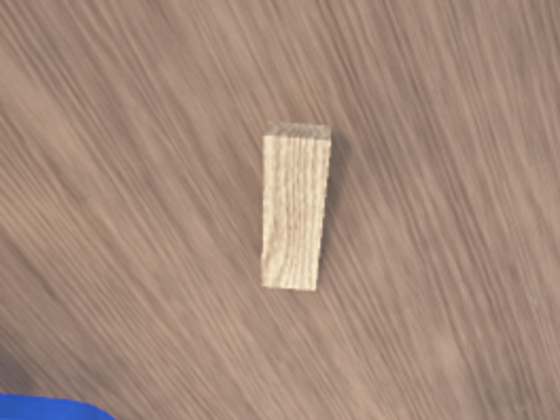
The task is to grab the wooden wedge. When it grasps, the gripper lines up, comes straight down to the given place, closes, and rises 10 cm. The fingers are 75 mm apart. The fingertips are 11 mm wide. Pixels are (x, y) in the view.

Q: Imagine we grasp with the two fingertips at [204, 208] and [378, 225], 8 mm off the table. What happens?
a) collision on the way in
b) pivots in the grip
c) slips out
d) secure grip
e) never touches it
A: d
